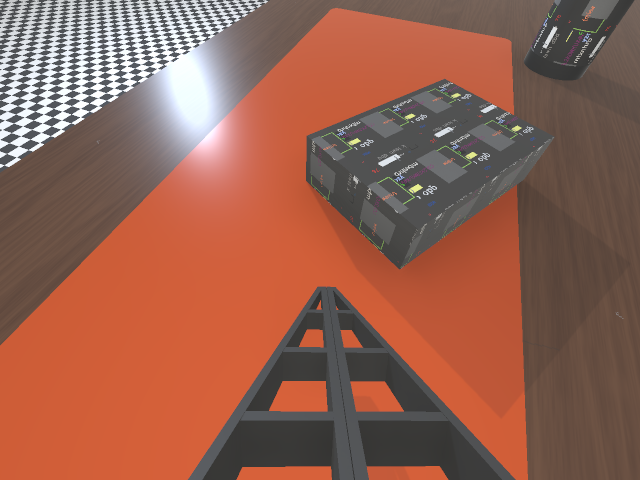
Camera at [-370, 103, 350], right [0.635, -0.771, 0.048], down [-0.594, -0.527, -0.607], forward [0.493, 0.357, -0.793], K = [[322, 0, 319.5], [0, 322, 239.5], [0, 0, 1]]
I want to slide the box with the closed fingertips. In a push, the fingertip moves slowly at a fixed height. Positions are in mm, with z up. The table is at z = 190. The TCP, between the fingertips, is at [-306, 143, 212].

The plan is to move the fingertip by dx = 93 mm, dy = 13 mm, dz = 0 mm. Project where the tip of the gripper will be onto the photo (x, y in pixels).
[402, 181]

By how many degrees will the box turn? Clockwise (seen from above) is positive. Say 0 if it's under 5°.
0
